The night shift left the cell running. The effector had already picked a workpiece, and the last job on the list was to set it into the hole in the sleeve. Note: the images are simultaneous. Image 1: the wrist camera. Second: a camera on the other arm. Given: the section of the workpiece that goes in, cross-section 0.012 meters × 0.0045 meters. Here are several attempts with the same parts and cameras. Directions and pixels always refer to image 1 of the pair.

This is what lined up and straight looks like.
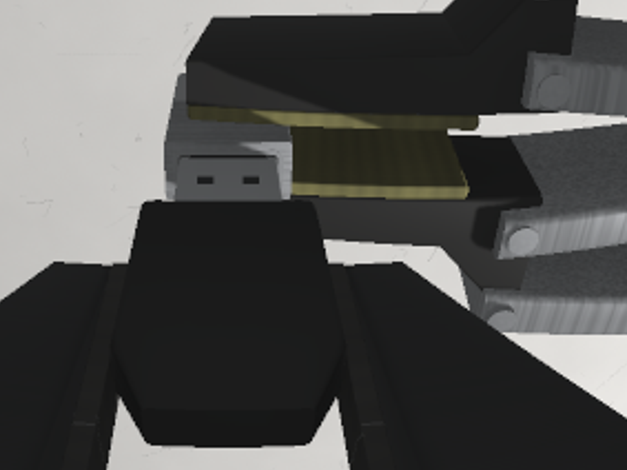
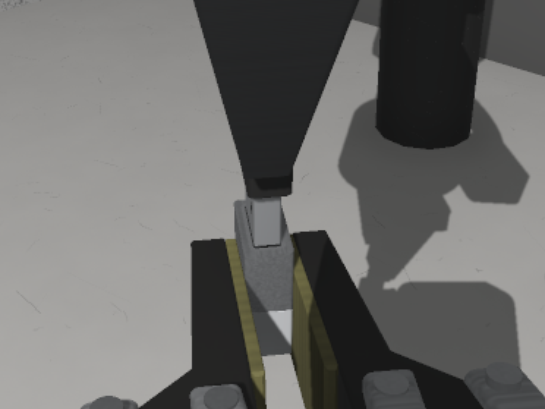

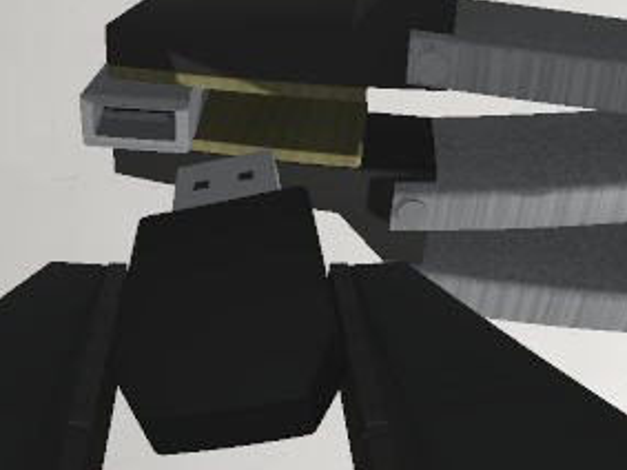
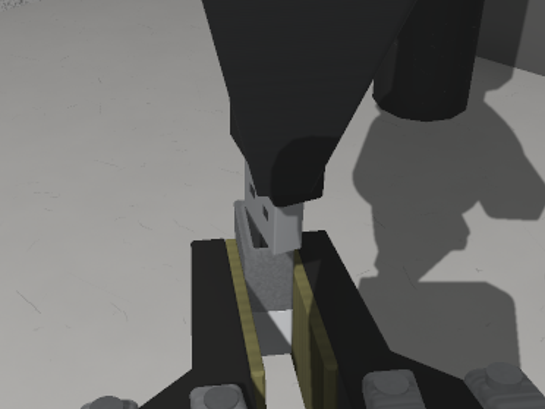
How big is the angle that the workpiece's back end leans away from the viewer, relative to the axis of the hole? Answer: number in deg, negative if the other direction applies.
-2
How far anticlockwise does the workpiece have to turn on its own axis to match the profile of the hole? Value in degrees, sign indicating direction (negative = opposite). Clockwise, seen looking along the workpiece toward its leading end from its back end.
-14

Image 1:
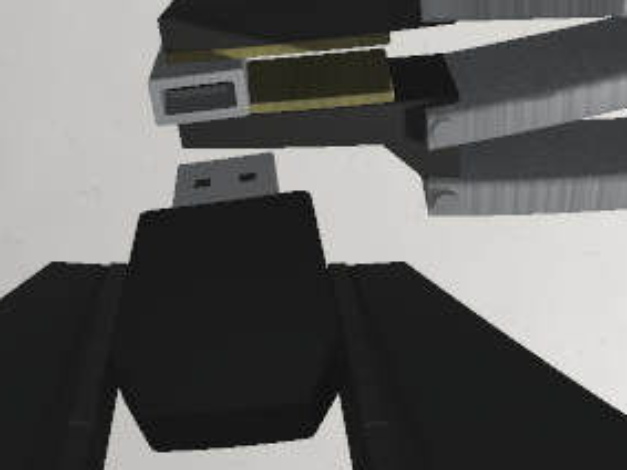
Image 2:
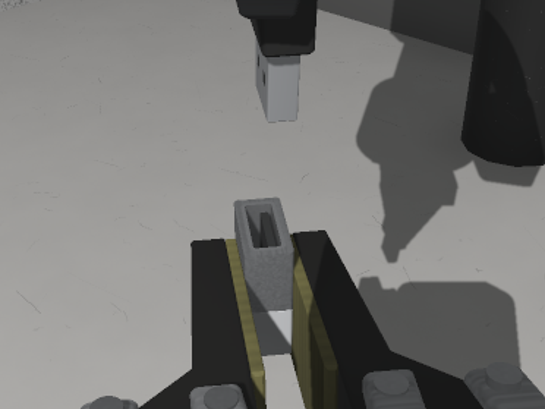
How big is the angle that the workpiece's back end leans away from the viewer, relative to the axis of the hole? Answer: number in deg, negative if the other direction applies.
-1
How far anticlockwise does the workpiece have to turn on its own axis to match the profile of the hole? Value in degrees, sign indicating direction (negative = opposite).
-1

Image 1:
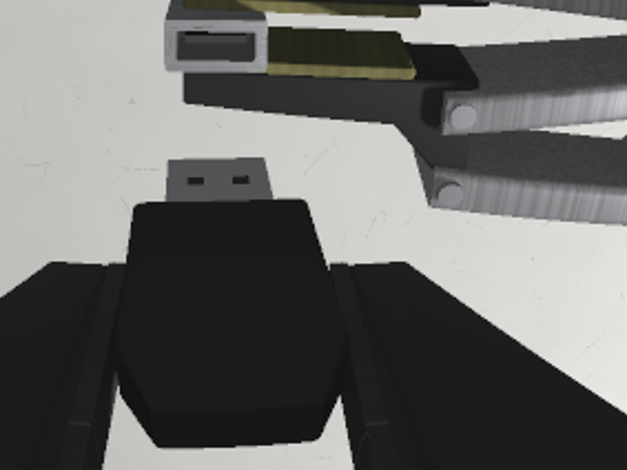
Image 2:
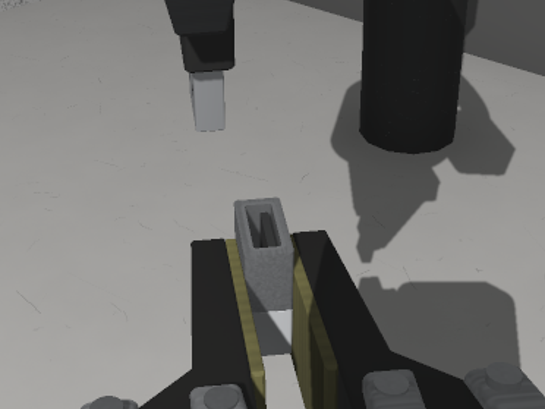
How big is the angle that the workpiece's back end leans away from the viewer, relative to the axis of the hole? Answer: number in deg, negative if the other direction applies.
0
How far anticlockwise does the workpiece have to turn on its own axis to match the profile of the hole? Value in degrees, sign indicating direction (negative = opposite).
-1
